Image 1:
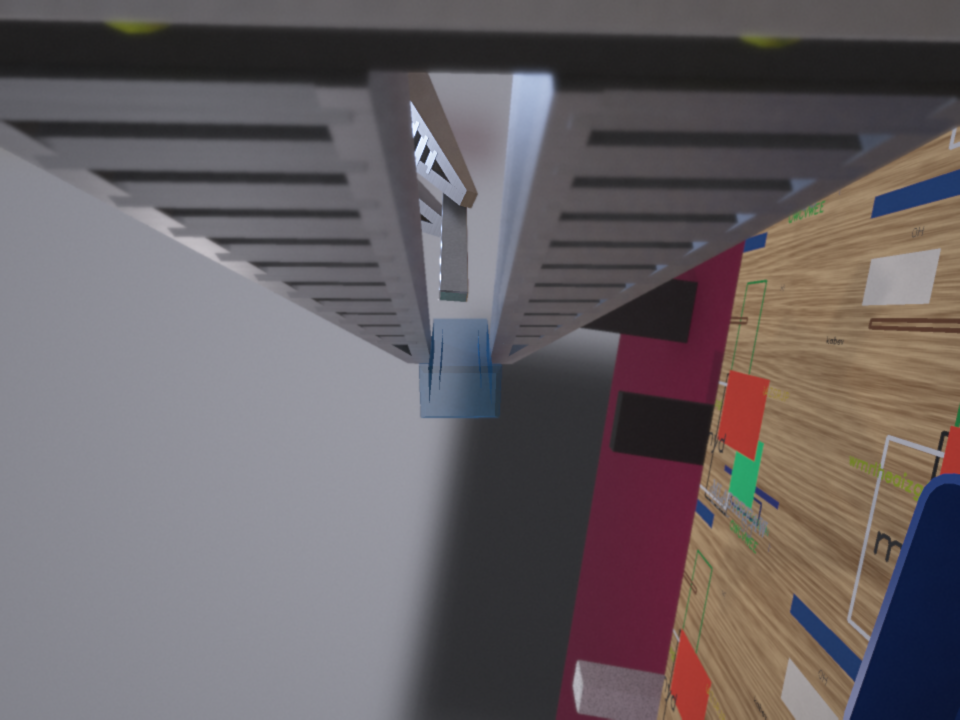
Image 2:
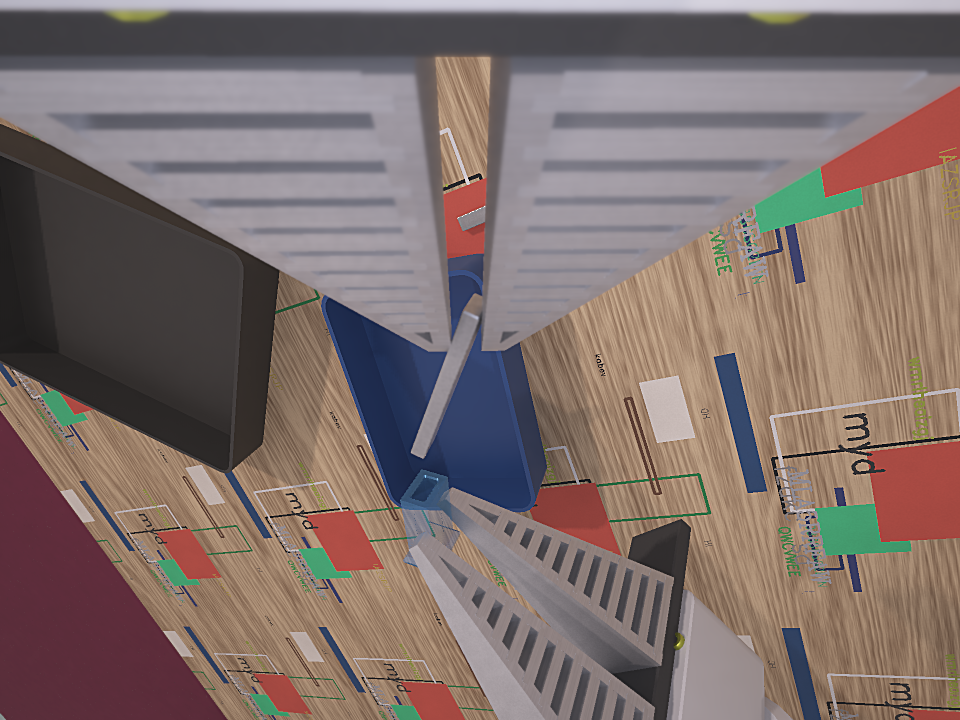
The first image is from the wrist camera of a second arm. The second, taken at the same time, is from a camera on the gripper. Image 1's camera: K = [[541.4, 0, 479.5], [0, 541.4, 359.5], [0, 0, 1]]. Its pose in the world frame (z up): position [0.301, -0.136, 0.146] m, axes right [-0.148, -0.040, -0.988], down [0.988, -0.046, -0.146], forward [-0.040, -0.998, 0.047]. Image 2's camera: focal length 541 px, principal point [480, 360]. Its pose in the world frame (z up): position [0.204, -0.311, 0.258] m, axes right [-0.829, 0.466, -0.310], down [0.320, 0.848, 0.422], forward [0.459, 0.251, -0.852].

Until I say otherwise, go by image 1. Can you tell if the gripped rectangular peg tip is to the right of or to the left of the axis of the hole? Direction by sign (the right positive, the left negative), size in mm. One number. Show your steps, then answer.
Leading end at [453, 297], hole at [460, 334]
Gap along the axis ≈ 17.1 mm
Pushed straight in, it lands at [452, 325]
Its miss has a component of 8.1 px to the left
Scale that way ≈ 4.58 px/mm
Offset = 8.1 / 4.58 = 1.8 mm
So: -1.8
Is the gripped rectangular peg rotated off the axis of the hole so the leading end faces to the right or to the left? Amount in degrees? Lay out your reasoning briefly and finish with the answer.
Leading end at [453, 297]
30 mm back along its center line: [454, 224]
If it were straight, that would be at [454, 260]
The difference has a component of 1.1 px to the left
At about 3.47 px/mm, that's 1.1 / 3.47 = 0.3 mm
Its back end leans asin(0.3 / 30) = 1° that way, so its leading end points to the right
So: right, 1°
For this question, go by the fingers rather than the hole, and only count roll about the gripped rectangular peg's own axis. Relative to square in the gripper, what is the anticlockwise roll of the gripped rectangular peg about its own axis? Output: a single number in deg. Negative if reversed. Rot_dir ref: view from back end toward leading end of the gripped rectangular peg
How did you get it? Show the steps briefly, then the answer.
Across its leading end, its midline runs from [438, 295] to [467, 298]
Square in the fingers, that would run from [440, 292] to [466, 301]
So it's rolled about 20° clockwise
So: -20
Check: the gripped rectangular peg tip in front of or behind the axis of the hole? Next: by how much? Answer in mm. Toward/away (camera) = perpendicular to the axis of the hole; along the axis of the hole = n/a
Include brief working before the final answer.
Image 1: leading end at [453, 297], hole at [460, 334]
Image 2: leading end at [422, 446], hole at [424, 488]
Let g be the gap along the axis, d the offset away from image 1's camera, and s the offset to the right in image 1
s ≈ -1.8 mm
In image 1 it looks 9.3 mm out along the axis: 0.42 g - 0.91 d - 0.02 s = 9.3
In image 2 it looks 9.7 mm out along the axis: 0.69 g + 0.4 d + 0.61 s = 9.7
Solving: g = 17.0 mm, d = -2.3 mm
So: in front, 2.3 mm
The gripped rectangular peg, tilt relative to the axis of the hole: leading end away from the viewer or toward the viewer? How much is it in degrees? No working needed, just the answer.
away, 22°
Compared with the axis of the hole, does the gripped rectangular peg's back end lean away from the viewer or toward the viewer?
toward
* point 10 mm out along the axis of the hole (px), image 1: [460, 317]
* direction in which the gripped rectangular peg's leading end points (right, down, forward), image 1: [0.03, 0.76, -0.65]
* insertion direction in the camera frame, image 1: [0.03, 0.46, -0.89]
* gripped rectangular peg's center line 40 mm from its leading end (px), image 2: [470, 321]
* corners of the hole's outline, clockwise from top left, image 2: [424, 475], [438, 479], [424, 501], [410, 496]
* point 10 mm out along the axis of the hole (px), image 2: [420, 460]
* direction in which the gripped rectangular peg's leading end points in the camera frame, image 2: [-0.30, 0.70, 0.65]
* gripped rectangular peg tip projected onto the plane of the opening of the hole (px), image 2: [429, 495]
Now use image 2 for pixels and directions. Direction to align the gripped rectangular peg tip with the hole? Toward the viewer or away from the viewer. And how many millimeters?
away, 2.7 mm
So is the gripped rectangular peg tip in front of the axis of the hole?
yes
